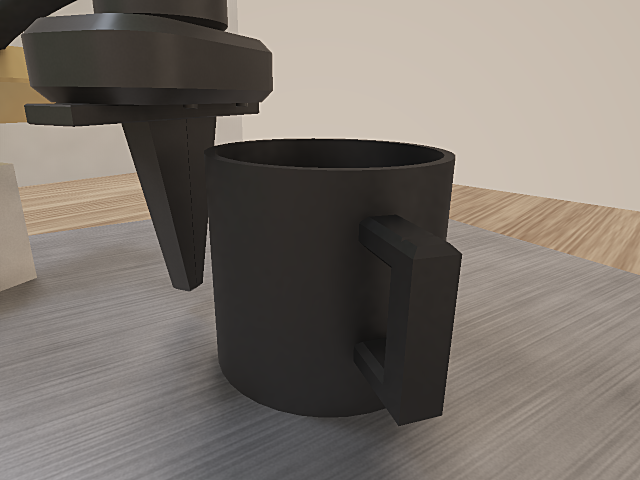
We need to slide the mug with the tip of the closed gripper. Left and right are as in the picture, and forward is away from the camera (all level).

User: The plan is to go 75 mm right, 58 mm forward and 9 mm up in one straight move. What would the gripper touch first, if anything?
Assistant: Nothing
